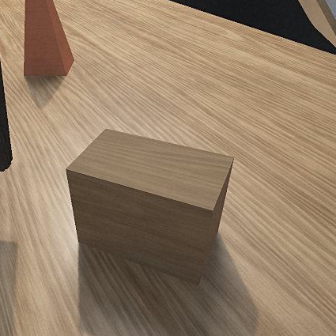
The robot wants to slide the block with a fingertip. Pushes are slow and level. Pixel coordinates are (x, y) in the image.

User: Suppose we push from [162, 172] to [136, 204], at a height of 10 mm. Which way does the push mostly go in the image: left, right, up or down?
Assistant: down

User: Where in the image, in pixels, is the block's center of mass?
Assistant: [149, 203]

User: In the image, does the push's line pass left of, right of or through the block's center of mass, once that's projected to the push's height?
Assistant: Left of it

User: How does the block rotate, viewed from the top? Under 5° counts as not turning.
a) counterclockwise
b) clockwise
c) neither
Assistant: a
